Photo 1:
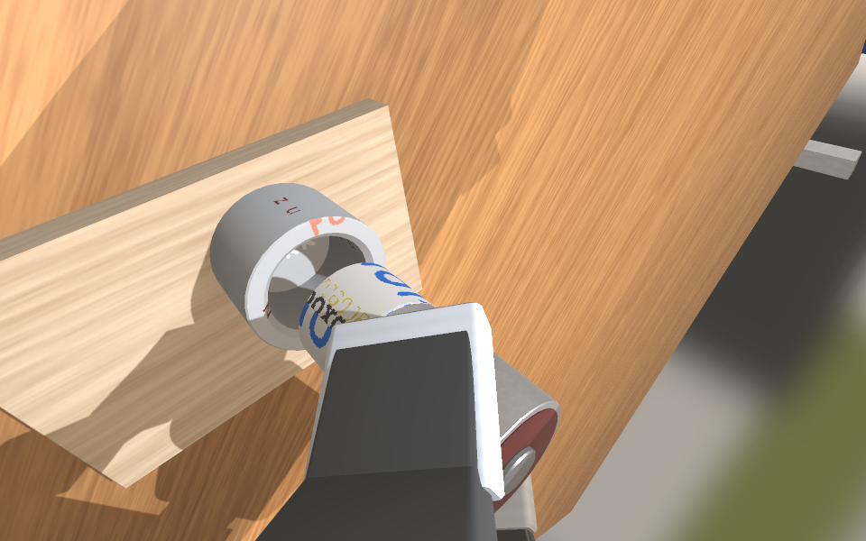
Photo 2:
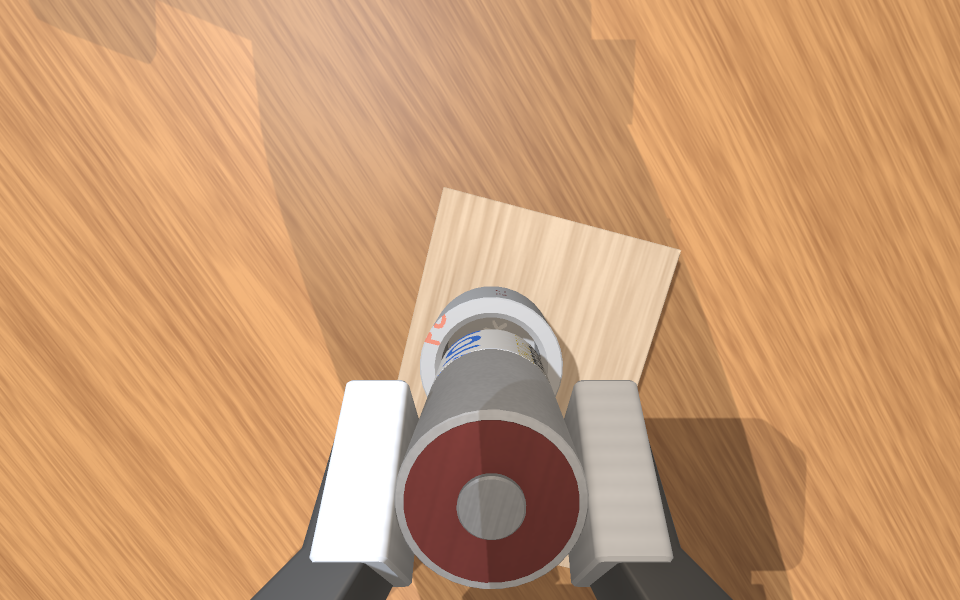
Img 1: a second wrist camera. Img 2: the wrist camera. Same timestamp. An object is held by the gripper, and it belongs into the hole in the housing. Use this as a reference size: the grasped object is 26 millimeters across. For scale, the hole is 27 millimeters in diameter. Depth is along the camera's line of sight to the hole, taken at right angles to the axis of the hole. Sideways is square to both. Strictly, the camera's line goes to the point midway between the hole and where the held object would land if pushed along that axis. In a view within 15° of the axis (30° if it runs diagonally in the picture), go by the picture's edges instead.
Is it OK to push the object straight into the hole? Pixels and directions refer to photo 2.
Yes. It's lined up and straight, so slide it straight in.
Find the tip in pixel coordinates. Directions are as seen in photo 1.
[350, 311]
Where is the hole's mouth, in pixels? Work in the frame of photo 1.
[324, 287]
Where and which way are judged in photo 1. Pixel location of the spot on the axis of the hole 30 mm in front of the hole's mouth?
[394, 356]
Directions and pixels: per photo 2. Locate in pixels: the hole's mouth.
[491, 368]
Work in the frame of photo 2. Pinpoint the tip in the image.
[491, 382]
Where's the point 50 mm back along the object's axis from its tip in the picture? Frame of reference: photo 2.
[491, 503]
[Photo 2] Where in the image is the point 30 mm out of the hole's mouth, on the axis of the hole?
[491, 412]
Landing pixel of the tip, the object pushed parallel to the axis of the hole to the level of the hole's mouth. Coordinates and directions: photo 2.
[491, 367]
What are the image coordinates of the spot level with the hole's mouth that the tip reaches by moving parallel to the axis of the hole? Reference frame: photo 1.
[325, 286]
